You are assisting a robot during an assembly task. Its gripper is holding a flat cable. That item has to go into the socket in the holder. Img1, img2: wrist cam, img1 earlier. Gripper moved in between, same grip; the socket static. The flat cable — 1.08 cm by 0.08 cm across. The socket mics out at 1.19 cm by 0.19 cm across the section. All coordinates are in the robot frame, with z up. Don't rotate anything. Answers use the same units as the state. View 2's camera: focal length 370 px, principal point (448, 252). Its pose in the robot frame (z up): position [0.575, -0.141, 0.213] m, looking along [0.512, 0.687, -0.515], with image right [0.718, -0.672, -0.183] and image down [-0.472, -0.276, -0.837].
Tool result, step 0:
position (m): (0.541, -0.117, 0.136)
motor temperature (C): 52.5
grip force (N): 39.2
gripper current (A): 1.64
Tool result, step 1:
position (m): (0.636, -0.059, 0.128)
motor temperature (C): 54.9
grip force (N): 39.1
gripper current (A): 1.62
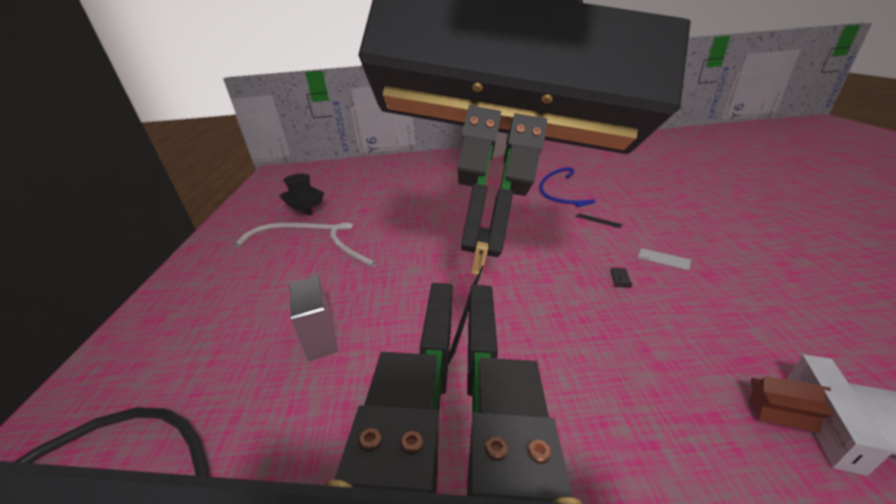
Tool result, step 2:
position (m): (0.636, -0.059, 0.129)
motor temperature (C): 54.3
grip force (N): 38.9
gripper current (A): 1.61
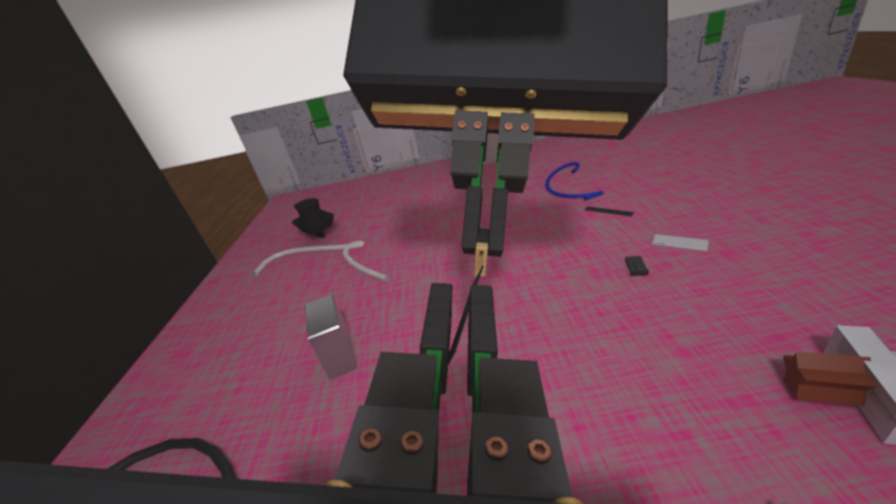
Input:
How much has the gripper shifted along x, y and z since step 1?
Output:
(0.000, 0.000, 0.001)
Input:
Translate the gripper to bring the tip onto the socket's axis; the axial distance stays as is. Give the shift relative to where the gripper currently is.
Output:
(-0.001, 0.000, -0.006)
